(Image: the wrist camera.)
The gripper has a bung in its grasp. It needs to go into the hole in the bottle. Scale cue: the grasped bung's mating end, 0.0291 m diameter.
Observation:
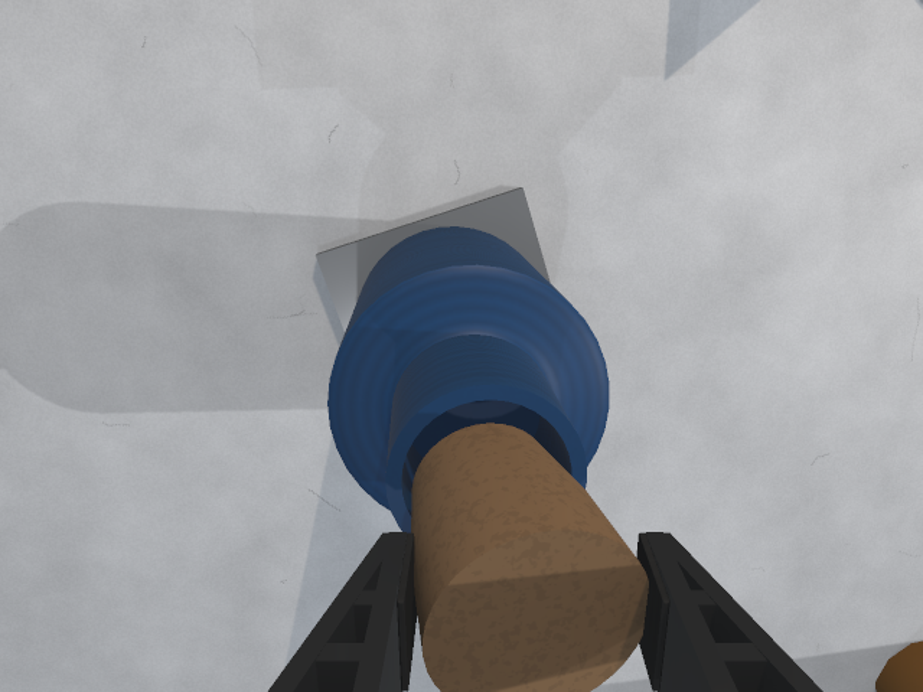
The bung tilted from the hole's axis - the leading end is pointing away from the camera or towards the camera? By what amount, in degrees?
Towards, 9 degrees
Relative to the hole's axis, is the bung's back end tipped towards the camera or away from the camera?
Away
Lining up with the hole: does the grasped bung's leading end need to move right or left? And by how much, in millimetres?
Right, 1 mm
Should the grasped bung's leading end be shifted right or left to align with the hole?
Right
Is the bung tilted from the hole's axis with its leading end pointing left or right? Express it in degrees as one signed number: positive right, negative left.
-6
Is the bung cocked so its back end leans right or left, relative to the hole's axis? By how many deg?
Right, 6 degrees
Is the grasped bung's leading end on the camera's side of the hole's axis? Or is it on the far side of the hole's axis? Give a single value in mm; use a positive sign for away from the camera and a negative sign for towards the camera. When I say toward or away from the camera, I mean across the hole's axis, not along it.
-1
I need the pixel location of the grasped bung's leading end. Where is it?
(482, 485)
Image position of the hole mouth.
(487, 480)
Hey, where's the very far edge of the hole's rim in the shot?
(502, 554)
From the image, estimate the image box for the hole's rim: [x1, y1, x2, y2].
[401, 400, 571, 556]
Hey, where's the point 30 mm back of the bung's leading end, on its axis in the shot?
(534, 612)
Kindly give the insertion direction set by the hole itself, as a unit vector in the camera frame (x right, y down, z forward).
[-0.09, -0.27, 0.96]
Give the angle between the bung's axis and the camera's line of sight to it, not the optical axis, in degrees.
37 degrees
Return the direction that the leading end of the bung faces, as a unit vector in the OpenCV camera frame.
[-0.22, -0.39, 0.89]
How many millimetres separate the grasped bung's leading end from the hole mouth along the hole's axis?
3 mm
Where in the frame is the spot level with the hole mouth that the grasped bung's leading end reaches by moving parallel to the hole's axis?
(481, 479)
